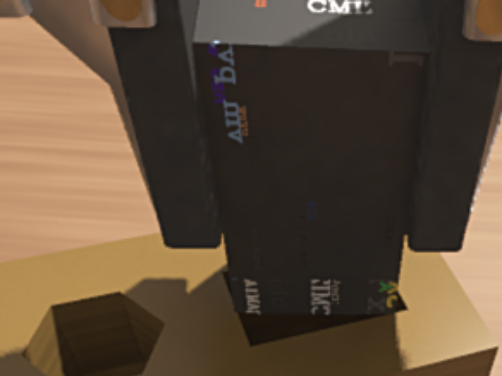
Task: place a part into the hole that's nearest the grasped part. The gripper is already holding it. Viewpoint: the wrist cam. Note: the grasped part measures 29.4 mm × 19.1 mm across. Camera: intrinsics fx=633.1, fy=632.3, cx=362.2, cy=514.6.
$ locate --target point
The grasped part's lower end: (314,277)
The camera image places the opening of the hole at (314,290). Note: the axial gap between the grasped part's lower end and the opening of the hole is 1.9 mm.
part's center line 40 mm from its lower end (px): (312,40)
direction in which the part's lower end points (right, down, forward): [-0.06, 0.48, 0.87]
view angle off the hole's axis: 49 deg
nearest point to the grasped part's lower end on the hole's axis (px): (313,282)
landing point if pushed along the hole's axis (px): (315,285)
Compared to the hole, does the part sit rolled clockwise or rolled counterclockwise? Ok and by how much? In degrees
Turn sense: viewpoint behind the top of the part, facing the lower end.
clockwise, 18 deg
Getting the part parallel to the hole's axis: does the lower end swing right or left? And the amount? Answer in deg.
right, 1 deg
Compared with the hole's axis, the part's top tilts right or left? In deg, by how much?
right, 1 deg
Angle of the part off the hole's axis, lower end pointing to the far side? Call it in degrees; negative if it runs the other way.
1
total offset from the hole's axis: 0.14 cm
